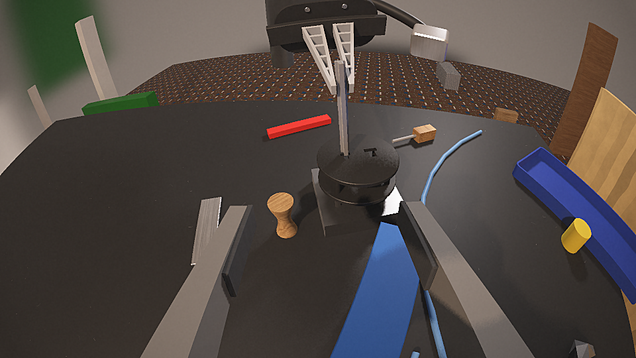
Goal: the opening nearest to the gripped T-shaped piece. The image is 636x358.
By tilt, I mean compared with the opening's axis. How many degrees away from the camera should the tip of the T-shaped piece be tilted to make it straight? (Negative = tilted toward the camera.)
-3°
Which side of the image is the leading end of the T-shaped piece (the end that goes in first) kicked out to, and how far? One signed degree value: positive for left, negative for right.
-3°
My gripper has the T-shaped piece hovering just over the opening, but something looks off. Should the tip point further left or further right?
Further left.
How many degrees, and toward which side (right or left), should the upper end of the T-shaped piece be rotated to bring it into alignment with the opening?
3° to the right
